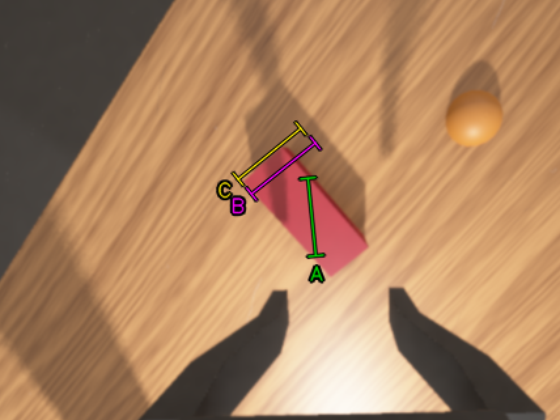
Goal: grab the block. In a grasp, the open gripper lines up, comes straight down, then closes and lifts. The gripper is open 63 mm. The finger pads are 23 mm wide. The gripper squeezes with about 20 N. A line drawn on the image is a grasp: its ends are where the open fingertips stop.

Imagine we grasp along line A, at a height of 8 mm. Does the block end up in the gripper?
No.
